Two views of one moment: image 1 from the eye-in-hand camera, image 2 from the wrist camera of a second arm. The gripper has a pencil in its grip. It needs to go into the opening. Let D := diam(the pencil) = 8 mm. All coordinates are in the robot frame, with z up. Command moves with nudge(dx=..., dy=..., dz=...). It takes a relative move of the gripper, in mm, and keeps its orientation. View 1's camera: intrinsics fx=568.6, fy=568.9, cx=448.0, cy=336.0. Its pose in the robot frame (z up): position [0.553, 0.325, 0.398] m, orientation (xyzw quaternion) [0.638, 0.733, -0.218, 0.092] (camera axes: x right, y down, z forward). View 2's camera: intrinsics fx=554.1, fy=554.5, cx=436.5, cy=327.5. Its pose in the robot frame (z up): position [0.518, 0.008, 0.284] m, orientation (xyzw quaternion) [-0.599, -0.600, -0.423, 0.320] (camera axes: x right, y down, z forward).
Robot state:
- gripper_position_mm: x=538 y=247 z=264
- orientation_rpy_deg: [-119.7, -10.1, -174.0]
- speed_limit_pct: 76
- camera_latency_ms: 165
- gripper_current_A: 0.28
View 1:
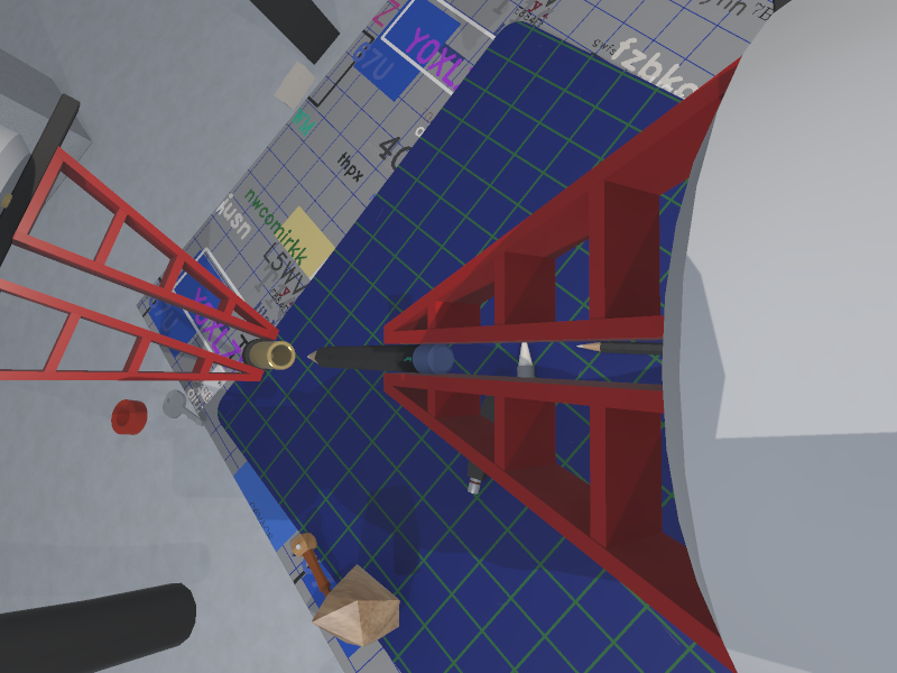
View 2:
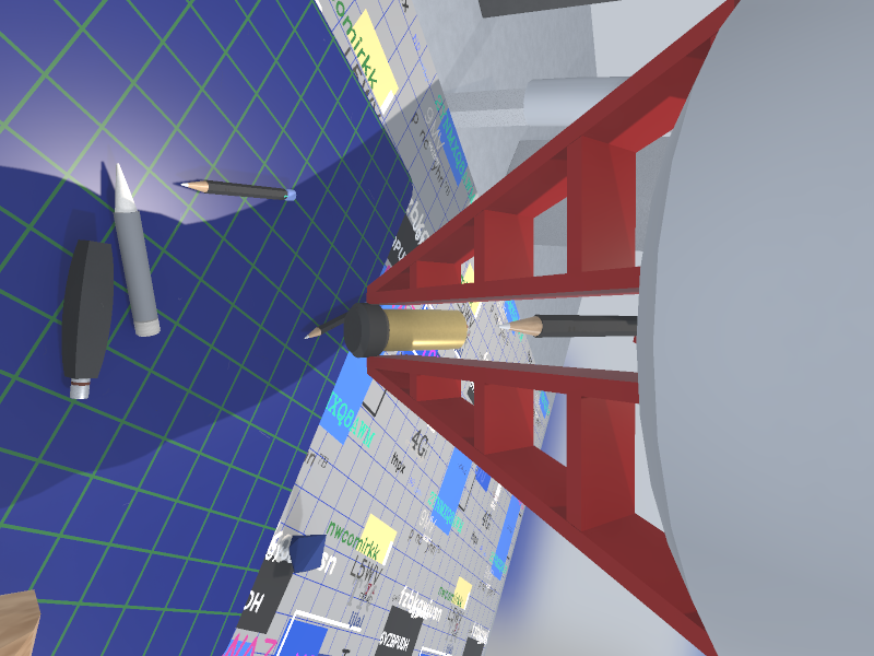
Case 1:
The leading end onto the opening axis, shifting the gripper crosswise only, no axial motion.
nudge(dx=0, dy=-2, dz=3)
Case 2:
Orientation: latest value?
[-119.7, -10.1, -174.0]
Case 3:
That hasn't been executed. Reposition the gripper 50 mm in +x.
nudge(dx=50, dy=0, dz=0)
